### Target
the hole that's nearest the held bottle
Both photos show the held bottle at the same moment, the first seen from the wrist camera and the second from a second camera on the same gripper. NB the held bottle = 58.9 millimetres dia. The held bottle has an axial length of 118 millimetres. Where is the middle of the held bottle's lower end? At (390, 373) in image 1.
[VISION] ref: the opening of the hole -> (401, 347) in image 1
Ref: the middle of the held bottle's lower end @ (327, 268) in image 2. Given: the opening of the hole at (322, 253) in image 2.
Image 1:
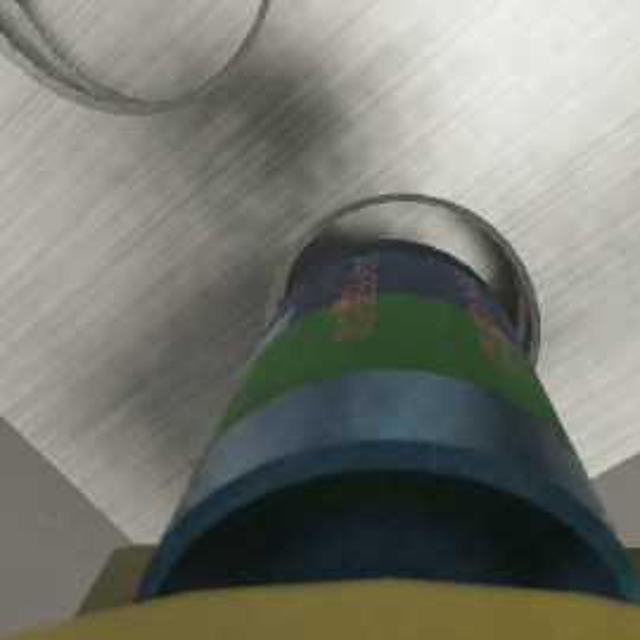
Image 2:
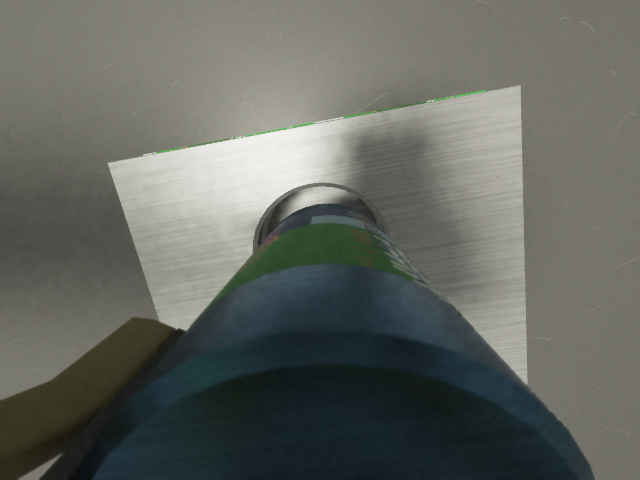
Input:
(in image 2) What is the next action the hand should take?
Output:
It's lined up and straight, so guide it straight in.
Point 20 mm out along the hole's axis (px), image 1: (402, 373)
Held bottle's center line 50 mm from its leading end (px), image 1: (389, 467)
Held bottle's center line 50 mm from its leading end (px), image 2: (328, 324)
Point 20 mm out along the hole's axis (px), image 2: (321, 265)
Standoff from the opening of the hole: 19.6 mm
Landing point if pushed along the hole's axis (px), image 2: (327, 255)
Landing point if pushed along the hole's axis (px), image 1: (390, 347)
